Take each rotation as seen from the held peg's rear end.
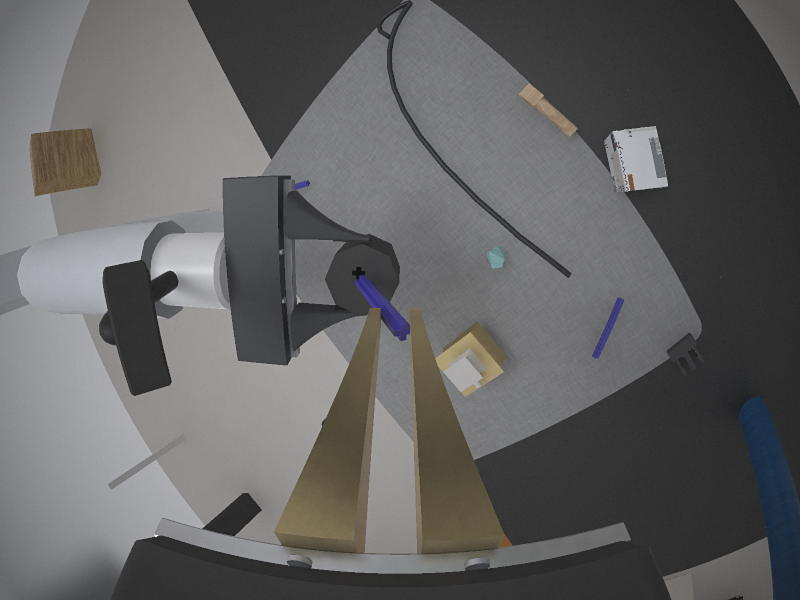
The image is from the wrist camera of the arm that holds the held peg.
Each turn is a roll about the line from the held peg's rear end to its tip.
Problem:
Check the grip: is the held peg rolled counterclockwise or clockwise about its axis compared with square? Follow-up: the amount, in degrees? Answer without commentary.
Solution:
1 deg counterclockwise
